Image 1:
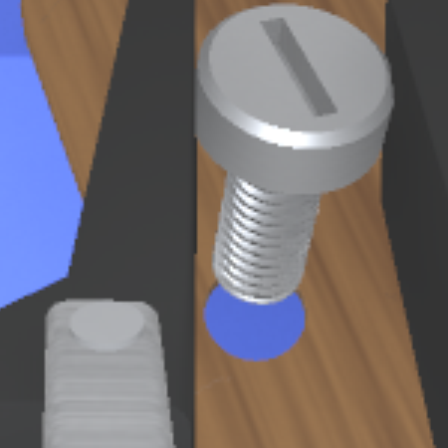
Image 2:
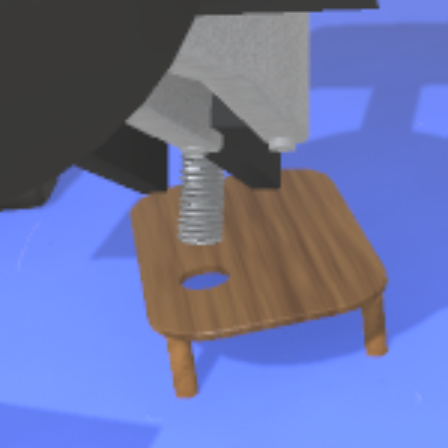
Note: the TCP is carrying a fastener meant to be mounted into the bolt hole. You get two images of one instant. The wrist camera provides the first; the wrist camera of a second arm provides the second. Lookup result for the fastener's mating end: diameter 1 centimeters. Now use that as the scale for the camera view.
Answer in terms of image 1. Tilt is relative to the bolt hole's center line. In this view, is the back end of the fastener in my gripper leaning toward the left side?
No

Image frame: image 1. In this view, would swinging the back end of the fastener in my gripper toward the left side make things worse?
No

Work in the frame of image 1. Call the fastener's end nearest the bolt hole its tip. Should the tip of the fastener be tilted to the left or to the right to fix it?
The tip should be tilted to the right.

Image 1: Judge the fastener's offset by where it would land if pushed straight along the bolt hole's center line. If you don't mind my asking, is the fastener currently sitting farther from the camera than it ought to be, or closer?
farther

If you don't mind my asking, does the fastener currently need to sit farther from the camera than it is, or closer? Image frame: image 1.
closer

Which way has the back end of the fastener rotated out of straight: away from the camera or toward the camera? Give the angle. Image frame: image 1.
Away from the camera, 12°

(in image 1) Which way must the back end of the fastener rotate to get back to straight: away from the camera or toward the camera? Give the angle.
Toward the camera, 12°

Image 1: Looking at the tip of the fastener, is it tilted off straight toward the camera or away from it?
Toward
